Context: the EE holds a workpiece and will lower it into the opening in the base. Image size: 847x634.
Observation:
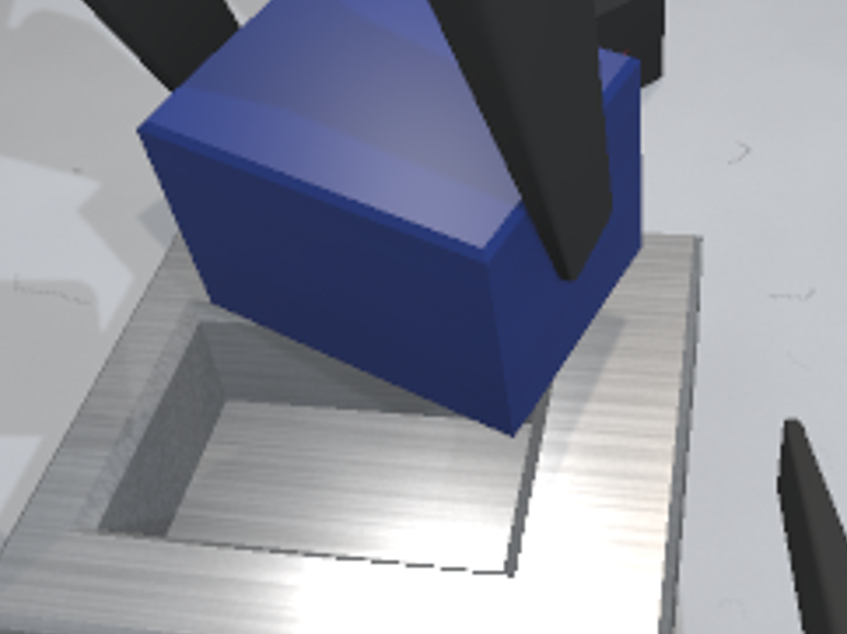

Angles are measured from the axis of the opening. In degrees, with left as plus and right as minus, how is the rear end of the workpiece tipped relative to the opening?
+3°

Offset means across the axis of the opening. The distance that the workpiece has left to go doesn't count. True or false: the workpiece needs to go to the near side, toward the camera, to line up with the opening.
True

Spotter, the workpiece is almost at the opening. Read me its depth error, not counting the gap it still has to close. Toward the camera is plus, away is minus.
-15.2 mm

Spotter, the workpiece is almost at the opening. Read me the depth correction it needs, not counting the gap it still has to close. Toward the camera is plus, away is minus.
+15.2 mm

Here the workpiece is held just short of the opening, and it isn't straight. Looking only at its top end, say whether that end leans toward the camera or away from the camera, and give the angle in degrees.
Toward the camera, 7°

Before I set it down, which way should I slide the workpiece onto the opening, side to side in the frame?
Left

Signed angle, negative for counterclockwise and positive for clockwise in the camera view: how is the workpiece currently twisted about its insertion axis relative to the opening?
22°
